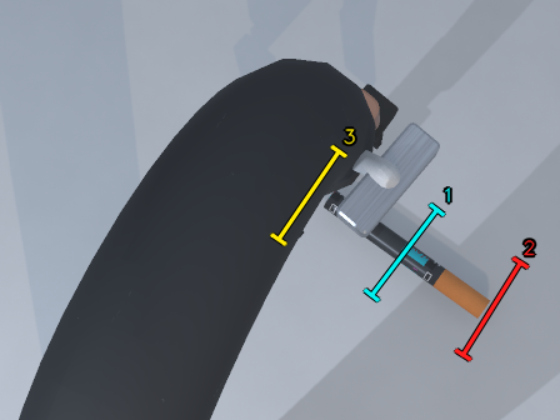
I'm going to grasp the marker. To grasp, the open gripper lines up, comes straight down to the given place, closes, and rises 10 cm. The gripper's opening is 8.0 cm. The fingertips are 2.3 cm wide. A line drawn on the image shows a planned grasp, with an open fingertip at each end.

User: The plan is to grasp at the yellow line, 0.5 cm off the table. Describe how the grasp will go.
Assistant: The fingers miss it, and close on air.
